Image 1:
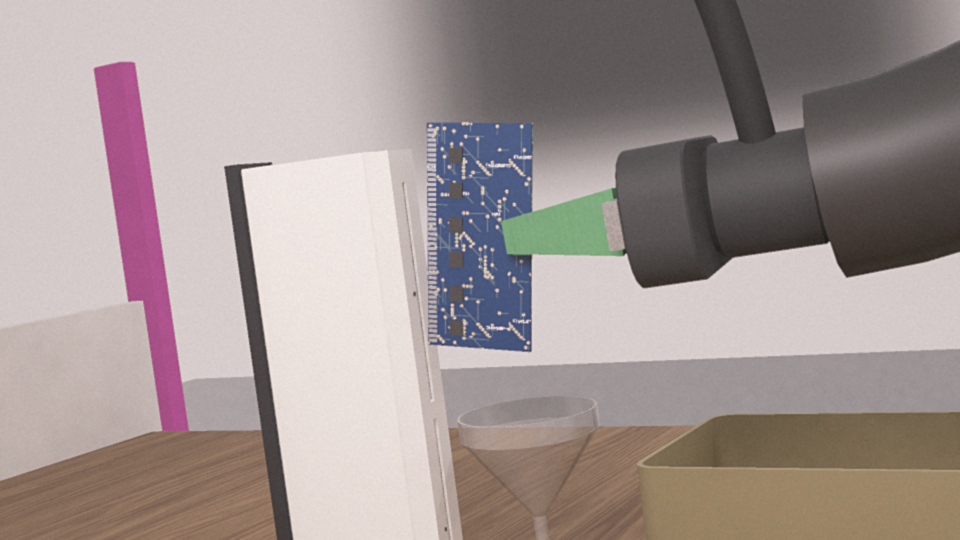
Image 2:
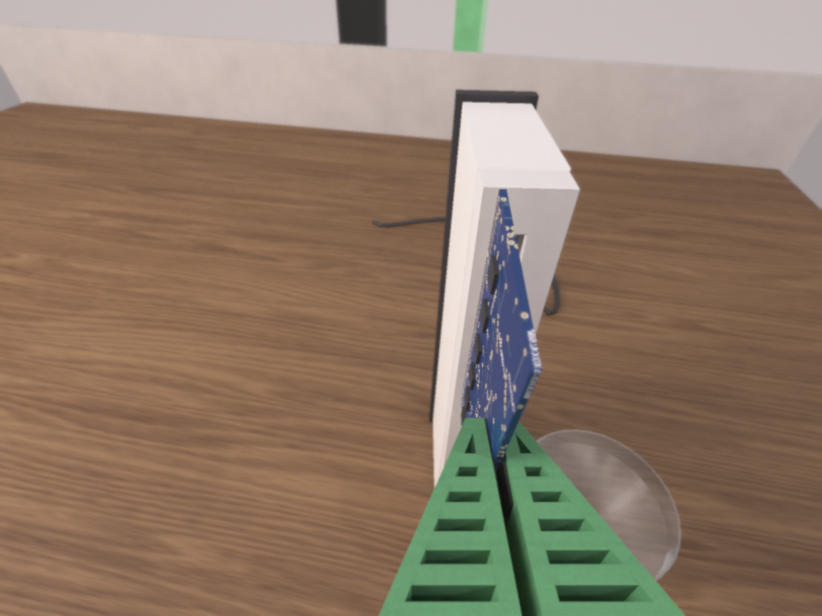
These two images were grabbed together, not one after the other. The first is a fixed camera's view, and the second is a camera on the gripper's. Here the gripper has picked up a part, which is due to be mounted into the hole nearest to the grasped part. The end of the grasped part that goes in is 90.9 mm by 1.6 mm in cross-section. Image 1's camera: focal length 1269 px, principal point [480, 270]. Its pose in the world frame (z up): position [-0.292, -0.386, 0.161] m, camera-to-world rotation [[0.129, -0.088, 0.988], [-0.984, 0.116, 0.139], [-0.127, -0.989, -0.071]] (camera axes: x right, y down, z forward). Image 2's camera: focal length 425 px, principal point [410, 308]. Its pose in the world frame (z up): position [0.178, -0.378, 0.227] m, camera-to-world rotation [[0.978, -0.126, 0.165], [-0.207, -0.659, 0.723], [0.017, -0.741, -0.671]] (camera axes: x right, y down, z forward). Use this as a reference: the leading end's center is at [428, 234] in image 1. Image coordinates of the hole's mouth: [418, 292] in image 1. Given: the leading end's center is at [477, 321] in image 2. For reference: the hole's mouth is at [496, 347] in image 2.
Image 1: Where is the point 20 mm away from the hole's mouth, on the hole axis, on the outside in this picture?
[462, 288]
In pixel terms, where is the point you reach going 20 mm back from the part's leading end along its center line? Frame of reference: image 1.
[473, 236]
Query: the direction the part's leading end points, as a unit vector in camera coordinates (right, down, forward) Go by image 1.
[-0.93, -0.05, 0.35]
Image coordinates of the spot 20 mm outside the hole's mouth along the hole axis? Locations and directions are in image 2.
[504, 393]
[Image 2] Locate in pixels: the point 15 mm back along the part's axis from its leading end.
[481, 365]
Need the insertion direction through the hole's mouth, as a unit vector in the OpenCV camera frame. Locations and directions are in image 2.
[0.02, -0.67, 0.74]
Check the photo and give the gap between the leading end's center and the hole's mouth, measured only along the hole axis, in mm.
12
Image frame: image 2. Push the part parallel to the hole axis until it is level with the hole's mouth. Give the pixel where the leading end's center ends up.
[473, 294]
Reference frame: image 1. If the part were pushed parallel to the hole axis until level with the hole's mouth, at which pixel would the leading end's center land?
[400, 237]
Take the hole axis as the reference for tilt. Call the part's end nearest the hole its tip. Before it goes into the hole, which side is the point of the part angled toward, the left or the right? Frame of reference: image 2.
It's angled toward the right.
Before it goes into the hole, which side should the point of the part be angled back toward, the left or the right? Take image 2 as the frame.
It should be angled back toward the left.
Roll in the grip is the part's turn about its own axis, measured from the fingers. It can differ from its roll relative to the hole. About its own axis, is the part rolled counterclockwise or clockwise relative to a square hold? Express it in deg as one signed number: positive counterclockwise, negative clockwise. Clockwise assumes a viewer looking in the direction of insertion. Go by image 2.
0
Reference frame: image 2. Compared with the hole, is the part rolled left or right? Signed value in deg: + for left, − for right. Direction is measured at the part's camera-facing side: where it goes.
+1
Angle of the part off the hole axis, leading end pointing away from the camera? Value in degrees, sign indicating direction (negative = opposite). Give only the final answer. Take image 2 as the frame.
-8
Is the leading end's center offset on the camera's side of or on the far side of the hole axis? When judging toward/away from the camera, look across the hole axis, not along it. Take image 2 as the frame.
camera's side
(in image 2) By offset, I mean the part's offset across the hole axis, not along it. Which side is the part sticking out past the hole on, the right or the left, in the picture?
left
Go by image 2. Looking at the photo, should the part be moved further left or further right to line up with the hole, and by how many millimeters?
Further right, 5 mm
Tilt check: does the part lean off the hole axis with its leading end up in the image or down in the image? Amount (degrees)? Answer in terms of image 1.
8° up
